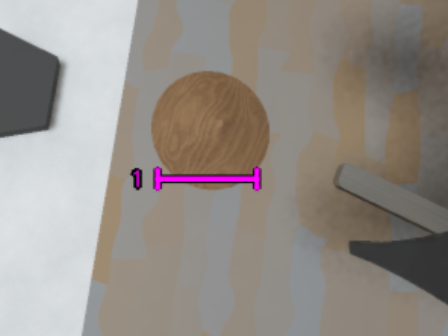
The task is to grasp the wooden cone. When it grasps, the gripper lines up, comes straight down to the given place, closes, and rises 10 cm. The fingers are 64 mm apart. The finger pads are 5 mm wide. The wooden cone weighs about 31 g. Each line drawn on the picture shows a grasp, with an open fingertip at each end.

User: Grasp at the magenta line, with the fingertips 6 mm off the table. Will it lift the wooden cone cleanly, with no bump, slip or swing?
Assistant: No
